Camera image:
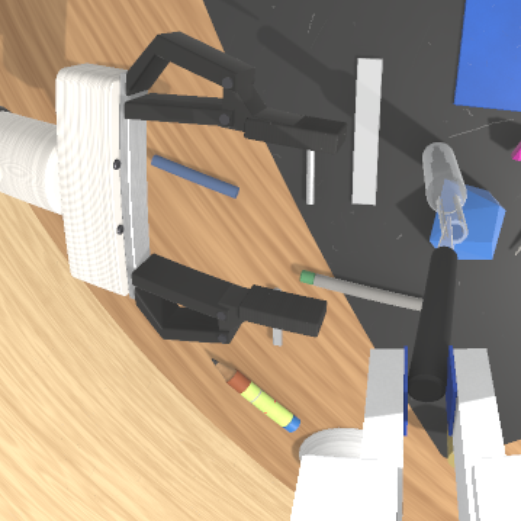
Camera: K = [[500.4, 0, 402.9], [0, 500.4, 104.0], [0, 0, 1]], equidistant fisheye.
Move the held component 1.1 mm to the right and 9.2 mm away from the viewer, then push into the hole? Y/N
No. Tilt the held component's back end 7° to the right, pivoting on its tip. Then make that move, and guide it straight in.

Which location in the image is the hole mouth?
(454, 232)

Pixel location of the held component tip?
(449, 217)

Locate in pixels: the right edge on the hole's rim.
(463, 230)

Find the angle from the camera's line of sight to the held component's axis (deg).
23°

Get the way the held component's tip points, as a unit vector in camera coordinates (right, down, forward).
[0.13, -0.18, 0.98]

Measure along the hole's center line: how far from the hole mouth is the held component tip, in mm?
2.0 mm

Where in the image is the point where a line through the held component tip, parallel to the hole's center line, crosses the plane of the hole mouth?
(449, 215)

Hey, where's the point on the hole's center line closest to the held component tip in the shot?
(455, 234)
